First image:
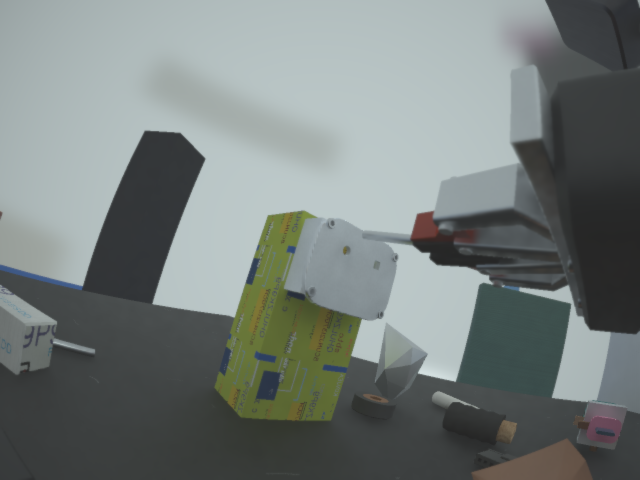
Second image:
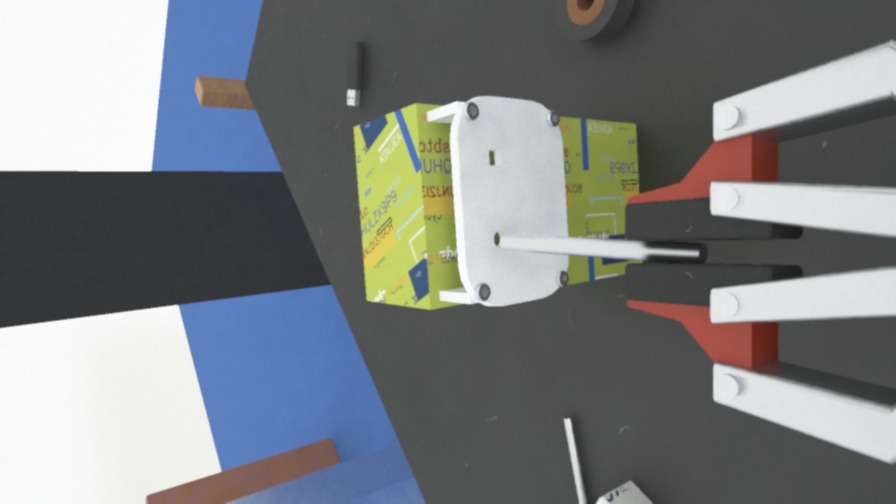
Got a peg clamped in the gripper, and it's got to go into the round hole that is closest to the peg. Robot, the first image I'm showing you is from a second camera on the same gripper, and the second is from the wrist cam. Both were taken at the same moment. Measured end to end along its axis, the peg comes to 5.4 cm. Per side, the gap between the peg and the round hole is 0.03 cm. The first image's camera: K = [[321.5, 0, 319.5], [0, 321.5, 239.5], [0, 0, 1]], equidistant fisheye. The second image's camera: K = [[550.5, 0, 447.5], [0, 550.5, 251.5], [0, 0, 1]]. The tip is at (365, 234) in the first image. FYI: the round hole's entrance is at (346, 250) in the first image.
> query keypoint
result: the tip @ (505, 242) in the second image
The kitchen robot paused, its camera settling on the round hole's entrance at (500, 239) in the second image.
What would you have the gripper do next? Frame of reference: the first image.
Swing the peg's tail end 5° toward the top of the picture and 6° further from the camera, pivoting on its tip. Shift the peg 8.2 mm toward the bottom of the picture and 2.4 mm nearer to the camera. Then slide it straight in.
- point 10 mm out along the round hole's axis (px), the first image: (360, 251)
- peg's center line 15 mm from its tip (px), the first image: (386, 237)
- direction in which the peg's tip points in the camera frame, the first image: [-0.52, -0.08, 0.85]
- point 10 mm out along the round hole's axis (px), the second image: (523, 238)
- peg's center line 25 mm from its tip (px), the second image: (583, 246)
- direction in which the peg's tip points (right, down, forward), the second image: [-0.70, -0.06, 0.72]
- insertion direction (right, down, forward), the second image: [-0.61, 0.00, 0.80]
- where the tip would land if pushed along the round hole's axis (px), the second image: (479, 242)
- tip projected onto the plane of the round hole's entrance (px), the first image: (350, 235)
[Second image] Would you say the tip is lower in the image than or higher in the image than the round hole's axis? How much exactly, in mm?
1.0 mm lower
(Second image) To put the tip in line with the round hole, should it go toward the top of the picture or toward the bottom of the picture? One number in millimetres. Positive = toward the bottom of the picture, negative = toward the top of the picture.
-1.0
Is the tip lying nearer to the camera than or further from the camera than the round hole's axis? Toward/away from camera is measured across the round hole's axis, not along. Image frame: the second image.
nearer
